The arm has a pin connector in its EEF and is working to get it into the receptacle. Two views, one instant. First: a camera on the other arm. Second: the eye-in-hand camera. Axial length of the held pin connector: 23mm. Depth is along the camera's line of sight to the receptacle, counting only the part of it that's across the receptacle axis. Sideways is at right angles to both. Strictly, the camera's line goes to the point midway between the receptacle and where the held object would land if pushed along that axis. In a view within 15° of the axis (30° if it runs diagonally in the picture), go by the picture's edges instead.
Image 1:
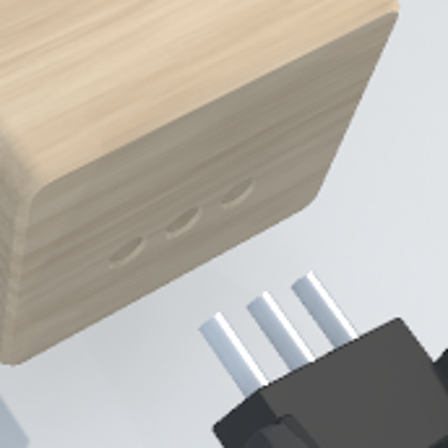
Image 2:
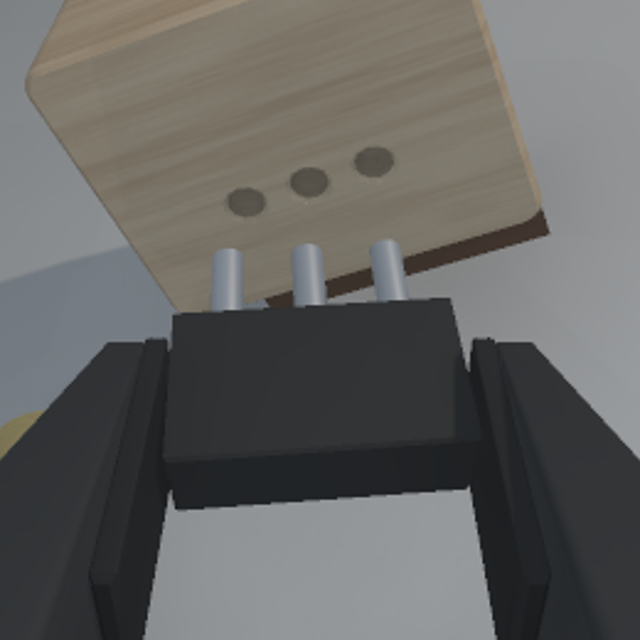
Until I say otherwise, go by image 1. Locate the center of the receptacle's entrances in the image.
(184, 222)
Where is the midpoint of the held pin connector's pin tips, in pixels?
(257, 299)
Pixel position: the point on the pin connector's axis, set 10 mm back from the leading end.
(312, 376)
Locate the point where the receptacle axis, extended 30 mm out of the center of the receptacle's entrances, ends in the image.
(353, 433)
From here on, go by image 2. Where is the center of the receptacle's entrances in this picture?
(309, 185)
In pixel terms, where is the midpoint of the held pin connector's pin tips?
(306, 253)
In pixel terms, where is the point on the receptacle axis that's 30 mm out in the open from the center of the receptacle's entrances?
(314, 411)
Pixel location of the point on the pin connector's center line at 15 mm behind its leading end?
(317, 390)
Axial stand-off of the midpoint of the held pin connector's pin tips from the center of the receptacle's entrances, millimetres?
13 mm
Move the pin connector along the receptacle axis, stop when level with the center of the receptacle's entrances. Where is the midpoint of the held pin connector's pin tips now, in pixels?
(305, 174)
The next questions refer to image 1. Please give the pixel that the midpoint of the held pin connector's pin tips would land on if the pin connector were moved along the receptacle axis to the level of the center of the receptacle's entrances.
(188, 213)
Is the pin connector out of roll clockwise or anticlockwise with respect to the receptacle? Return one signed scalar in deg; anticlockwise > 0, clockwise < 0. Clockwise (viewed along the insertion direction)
-21.0
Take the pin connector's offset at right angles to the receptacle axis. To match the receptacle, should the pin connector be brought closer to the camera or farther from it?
Farther
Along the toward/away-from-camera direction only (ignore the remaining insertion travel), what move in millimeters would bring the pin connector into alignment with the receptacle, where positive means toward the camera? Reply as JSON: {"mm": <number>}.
{"mm": -2}
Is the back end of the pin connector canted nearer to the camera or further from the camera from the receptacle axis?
further
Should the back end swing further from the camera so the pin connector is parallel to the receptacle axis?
no
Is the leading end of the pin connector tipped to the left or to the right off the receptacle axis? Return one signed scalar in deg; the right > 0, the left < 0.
3.7
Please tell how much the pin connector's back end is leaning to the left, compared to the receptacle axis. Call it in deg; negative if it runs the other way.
3.7
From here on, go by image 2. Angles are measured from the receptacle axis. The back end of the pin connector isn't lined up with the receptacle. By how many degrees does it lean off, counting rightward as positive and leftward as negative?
+2.8°
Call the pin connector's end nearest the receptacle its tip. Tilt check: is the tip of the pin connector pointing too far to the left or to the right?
left
